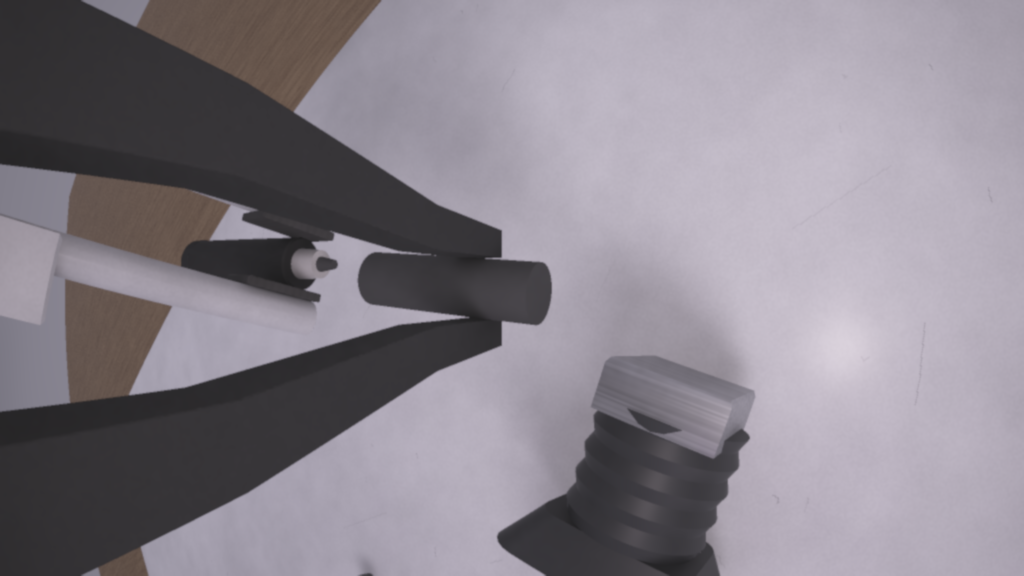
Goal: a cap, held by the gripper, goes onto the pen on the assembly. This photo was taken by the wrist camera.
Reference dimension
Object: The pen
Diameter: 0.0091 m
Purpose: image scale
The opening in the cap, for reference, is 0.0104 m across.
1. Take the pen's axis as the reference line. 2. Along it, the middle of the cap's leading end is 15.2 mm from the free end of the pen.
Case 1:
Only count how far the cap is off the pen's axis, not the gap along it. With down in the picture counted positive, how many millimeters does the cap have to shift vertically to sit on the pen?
-3 mm
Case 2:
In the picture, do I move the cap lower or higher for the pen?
Move it higher in the picture.
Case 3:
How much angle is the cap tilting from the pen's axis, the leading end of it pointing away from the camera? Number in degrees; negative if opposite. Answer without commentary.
2.0
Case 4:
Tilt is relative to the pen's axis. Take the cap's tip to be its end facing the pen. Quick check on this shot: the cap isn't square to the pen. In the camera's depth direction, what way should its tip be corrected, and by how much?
Toward the camera, 2.0°
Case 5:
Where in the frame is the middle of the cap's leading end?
(374,278)
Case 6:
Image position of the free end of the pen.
(334,264)
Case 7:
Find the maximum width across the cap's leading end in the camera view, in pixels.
53 px
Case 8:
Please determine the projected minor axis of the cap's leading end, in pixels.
34 px
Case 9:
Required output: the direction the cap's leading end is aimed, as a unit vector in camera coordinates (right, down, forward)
[-0.89, -0.08, 0.45]
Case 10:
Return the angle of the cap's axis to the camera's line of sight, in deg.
48.8 degrees
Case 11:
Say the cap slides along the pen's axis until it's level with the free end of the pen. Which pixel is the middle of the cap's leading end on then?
(333,276)
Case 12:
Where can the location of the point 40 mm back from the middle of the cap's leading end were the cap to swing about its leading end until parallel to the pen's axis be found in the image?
(512,283)
